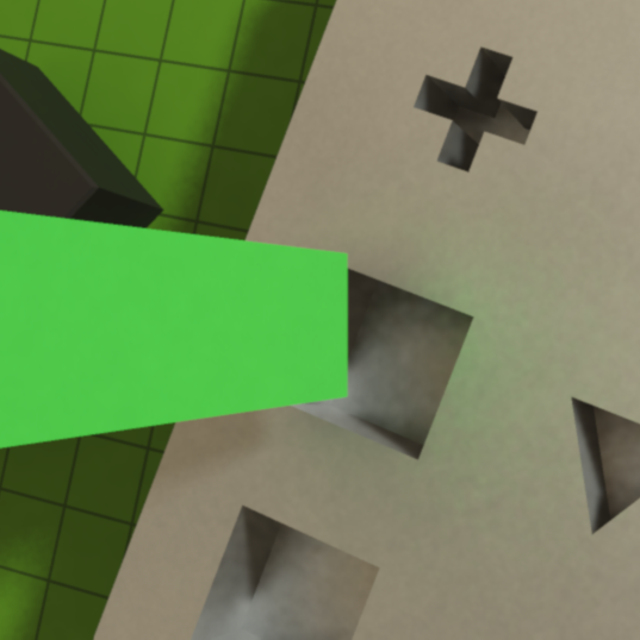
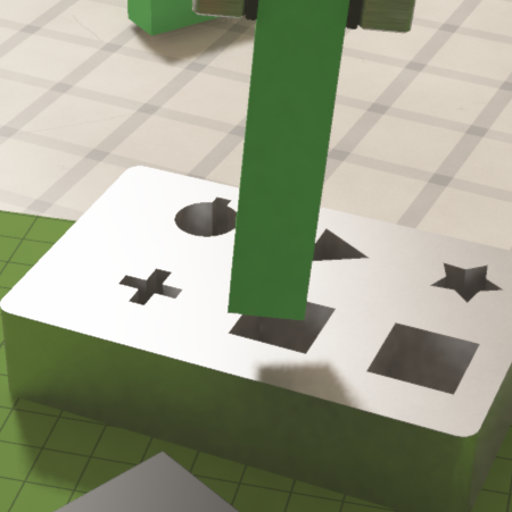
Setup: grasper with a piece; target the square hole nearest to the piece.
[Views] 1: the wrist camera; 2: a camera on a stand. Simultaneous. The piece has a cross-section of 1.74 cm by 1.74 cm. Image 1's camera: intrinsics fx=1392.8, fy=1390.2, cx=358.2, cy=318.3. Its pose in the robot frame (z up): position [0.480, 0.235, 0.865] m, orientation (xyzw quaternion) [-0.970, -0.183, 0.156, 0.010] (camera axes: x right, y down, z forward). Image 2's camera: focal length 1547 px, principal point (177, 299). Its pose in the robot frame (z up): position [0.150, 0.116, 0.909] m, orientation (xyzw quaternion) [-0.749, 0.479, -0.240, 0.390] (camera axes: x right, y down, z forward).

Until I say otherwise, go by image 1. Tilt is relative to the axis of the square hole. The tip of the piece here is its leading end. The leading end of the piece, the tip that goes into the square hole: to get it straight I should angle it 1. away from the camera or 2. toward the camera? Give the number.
1
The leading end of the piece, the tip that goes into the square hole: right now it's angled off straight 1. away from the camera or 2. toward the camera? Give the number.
2
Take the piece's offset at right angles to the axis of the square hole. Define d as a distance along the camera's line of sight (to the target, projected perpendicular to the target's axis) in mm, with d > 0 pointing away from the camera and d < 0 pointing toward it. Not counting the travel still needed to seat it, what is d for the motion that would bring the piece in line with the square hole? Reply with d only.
-9
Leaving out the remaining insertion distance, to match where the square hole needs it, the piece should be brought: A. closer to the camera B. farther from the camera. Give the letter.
A
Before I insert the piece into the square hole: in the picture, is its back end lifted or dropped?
Dropped
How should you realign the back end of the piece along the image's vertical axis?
Tilt it up
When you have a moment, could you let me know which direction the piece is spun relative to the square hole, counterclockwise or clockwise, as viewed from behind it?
Counterclockwise
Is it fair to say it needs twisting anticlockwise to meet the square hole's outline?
No
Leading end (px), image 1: (281, 325)
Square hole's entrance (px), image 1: (377, 360)
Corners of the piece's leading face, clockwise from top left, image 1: (217, 255), (347, 253), (347, 396), (217, 394)
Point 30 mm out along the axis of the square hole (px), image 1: (299, 347)
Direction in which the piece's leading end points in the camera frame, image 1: [0.35, 0.00, 0.94]
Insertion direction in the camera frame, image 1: [0.30, 0.08, 0.95]
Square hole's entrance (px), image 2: (282, 320)
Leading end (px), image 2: (267, 293)
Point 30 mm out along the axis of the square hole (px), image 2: (285, 214)
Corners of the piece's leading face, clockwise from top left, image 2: (231, 266), (305, 273), (304, 320), (227, 313)
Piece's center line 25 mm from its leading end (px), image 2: (277, 204)
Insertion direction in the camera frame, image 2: [0.01, 0.81, 0.58]
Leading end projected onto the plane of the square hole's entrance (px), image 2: (265, 341)
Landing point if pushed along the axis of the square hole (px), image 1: (318, 332)
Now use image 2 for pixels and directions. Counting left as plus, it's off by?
4 mm
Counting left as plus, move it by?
-4 mm
